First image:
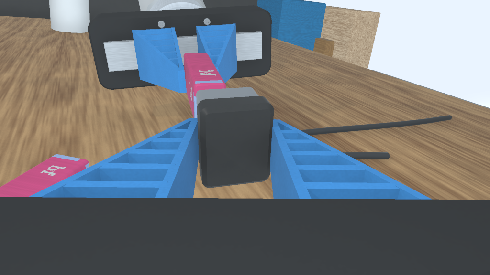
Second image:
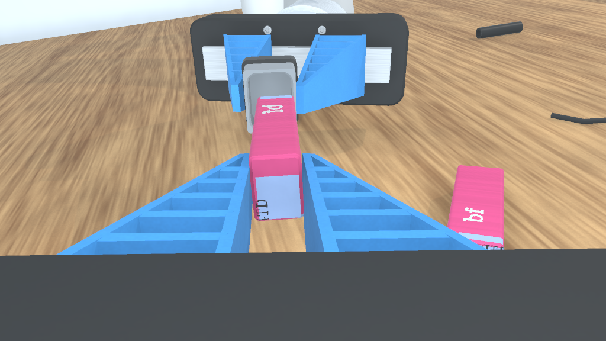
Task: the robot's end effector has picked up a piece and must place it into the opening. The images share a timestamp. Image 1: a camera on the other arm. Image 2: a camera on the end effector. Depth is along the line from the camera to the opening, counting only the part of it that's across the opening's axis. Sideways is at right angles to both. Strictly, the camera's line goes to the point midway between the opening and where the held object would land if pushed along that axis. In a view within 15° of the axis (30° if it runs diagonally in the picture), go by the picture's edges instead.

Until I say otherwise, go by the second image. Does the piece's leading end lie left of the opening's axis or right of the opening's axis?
right
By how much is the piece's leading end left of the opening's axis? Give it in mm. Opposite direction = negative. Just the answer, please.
-2.7
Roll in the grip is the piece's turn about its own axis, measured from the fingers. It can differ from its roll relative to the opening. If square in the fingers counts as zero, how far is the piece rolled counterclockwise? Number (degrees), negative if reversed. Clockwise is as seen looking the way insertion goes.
+4
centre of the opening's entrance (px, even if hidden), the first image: [225, 122]
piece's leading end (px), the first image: [210, 105]
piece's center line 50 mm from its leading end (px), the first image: [198, 74]
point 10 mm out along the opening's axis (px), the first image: [221, 113]
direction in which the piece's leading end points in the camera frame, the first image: [0.23, 0.44, -0.87]
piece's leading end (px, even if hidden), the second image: [277, 120]
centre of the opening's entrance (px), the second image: [270, 102]
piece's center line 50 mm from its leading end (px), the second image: [277, 173]
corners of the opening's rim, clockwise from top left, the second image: [247, 74], [291, 73], [293, 127], [251, 129]
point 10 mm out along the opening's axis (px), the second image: [270, 109]
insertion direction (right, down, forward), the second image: [-0.06, -0.44, 0.90]
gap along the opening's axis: 23.1 mm
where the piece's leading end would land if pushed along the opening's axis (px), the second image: [276, 103]
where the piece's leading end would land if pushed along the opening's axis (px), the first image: [219, 124]
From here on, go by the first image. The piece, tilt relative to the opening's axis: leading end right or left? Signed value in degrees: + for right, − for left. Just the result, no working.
-1
